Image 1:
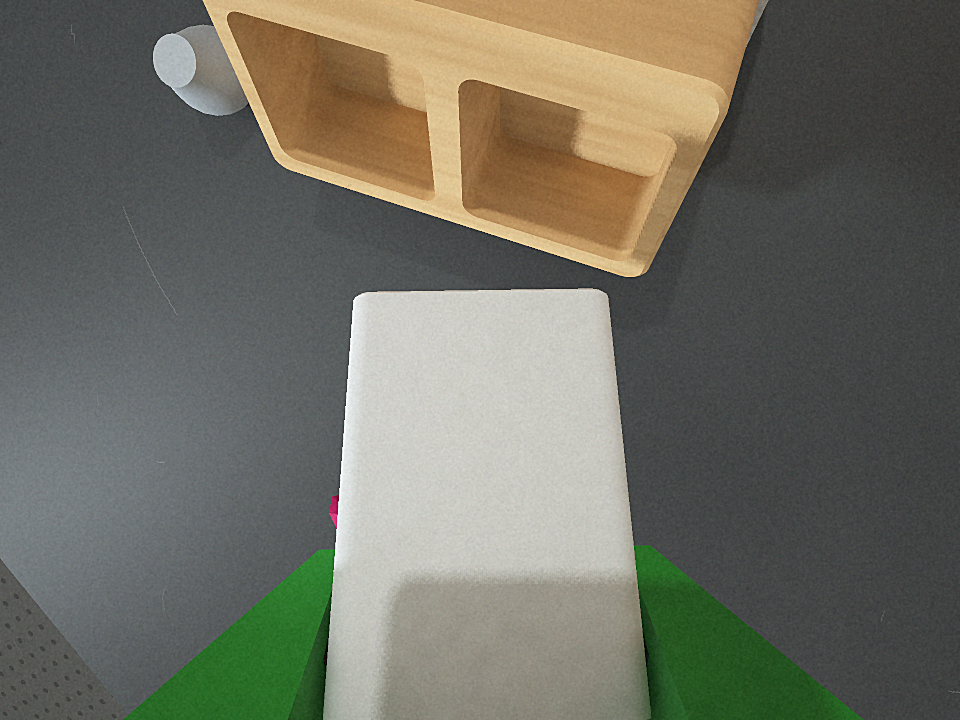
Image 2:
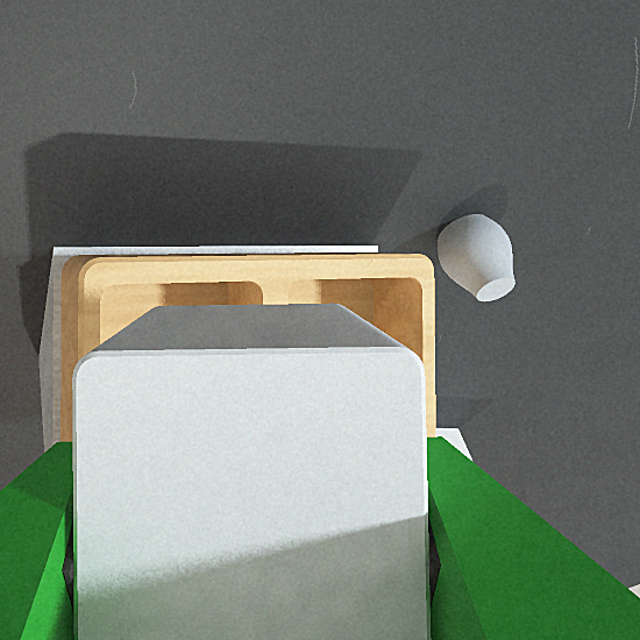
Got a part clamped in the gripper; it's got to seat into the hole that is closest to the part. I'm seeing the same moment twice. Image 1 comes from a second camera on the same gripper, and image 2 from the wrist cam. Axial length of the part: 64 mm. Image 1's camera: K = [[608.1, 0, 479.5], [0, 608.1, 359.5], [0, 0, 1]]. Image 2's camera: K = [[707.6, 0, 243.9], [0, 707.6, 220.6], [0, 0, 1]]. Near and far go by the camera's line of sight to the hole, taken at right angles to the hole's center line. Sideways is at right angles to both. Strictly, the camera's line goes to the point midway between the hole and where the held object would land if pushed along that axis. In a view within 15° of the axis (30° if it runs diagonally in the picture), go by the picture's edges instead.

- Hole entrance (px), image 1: (553, 182)
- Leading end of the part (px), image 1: (481, 341)
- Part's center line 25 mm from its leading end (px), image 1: (483, 463)
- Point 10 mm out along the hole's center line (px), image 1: (540, 216)
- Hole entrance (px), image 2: (185, 367)
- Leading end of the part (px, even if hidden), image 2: (249, 407)
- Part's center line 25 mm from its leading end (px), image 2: (249, 440)
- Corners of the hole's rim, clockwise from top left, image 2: (100, 284), (263, 280), (263, 443), (99, 462)
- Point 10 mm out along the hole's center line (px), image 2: (196, 373)
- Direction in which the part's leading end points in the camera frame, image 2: [0.00, 0.03, 1.00]
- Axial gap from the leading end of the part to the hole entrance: 43.8 mm
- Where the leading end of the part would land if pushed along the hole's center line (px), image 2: (190, 372)
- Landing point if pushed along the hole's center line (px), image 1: (548, 176)
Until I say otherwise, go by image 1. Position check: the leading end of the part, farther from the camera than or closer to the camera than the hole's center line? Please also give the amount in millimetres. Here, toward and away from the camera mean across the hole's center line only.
1.2 mm closer
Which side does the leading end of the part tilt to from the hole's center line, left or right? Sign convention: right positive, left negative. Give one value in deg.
-21
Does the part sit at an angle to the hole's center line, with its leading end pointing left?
Yes
